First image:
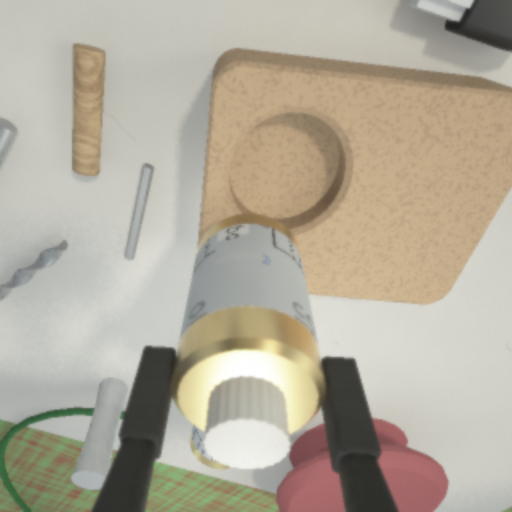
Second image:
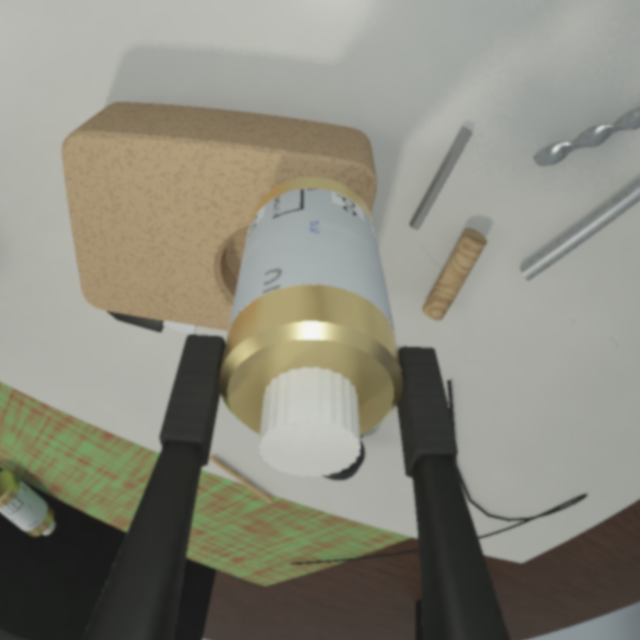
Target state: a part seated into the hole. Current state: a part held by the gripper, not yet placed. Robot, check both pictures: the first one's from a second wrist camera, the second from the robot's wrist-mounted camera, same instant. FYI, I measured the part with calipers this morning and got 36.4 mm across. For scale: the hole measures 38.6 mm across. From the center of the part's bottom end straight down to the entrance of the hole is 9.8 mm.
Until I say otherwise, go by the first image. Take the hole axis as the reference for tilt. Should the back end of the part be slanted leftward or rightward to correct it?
It should be slanted rightward.

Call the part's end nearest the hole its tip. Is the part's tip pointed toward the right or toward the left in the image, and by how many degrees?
Toward the right, 3°

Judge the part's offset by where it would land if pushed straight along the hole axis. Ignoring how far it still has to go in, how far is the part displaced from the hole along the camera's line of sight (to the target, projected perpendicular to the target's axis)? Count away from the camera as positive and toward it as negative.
+20.7 mm

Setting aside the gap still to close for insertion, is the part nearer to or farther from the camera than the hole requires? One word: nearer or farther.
farther
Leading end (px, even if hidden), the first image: (247, 259)
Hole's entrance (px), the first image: (287, 178)
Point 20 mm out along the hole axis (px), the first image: (296, 203)
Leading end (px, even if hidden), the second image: (311, 230)
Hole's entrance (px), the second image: (274, 275)
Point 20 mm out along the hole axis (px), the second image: (266, 313)
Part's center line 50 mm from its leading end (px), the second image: (311, 348)
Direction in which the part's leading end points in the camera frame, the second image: [0.08, -0.65, 0.75]
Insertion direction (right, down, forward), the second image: [0.14, -0.65, 0.75]
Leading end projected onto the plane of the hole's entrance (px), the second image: (313, 214)
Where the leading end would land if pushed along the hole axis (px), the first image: (246, 246)

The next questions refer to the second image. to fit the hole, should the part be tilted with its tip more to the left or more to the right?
right

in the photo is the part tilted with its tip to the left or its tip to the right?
left
